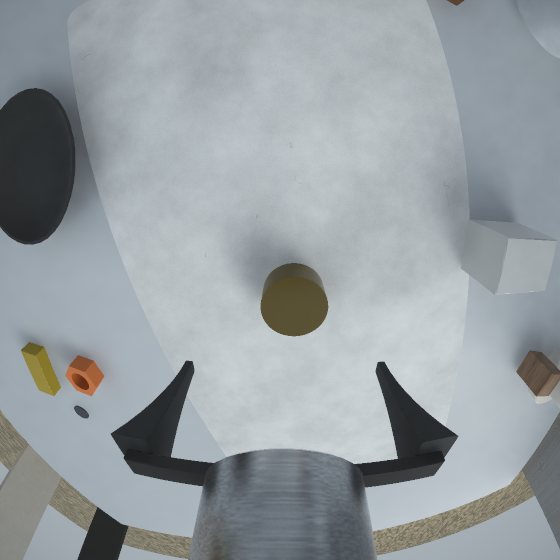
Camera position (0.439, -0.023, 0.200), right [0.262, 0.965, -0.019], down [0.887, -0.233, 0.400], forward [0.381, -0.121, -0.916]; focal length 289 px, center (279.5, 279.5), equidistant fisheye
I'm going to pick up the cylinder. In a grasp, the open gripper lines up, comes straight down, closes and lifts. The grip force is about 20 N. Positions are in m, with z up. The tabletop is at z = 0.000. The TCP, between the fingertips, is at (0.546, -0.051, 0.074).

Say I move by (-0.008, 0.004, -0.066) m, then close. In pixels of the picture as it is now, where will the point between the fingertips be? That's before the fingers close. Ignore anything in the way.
(287, 301)

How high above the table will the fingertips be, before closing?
0.008 m

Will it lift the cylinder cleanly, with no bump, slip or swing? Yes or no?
Yes
